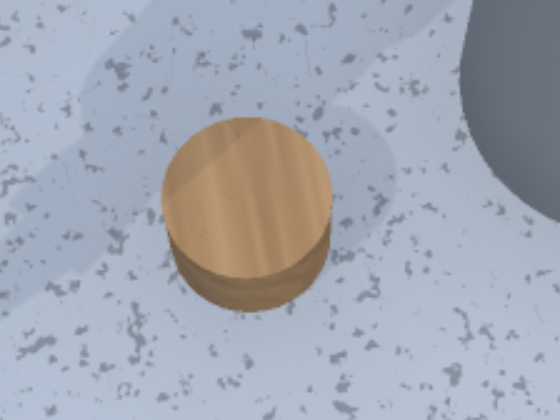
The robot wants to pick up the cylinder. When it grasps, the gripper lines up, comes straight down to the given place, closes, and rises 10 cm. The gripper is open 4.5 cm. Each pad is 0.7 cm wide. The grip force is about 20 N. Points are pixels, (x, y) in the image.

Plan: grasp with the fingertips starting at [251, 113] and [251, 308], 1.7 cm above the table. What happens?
It's held firmly, and lifts cleanly.
